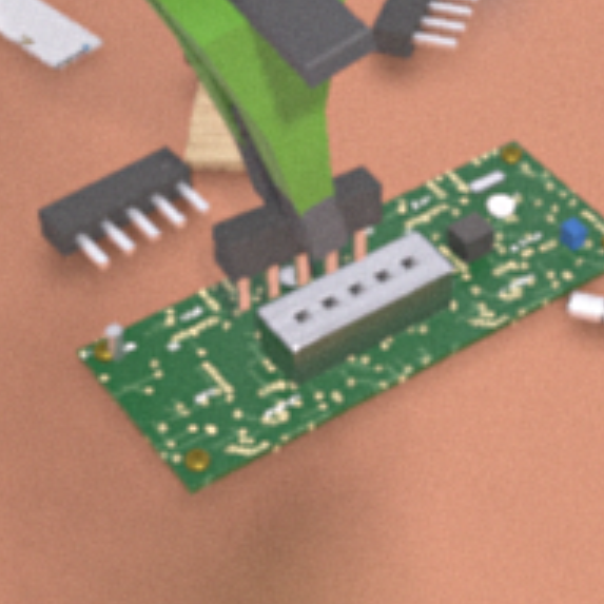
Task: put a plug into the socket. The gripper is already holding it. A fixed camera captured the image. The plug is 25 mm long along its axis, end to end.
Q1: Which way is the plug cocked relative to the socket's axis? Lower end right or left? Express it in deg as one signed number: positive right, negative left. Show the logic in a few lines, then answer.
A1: Lower end at (301, 281)
10 mm back along its center line: (300, 251)
If it were straight, that would be at (299, 251)
The difference has a component of 0.5 px right
At about 4.21 px/mm, that's 0.5 / 4.21 = 0.1 mm
Its back end leans asin(0.1 / 10) = 1° that way, so its lower end points left
Final answer: -1
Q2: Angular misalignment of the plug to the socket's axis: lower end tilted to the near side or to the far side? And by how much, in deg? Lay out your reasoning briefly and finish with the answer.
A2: If it were straight, the plug would be seen about 45° from end-on
It's seen about 47° from end-on
Its back end leans 47 - 45 = 2° to the far side, so its lower end points to the near side
Final answer: 2 deg to the near side
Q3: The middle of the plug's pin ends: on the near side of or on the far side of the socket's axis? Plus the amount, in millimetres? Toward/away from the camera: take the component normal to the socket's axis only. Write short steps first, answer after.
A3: Lower end at (301, 281), socket at (356, 287)
Gap along the axis ≈ 11.0 mm
Pushed straight in, it lands at (302, 313)
Its miss has a component of 23.6 px to the near side
Scale that way ≈ 2.87 px/mm
Offset = 23.6 / 2.87 = 8.2 mm
Final answer: 8.2 mm to the near side
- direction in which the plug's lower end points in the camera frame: [-0.03, 0.75, 0.66]
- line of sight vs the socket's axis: 45 deg
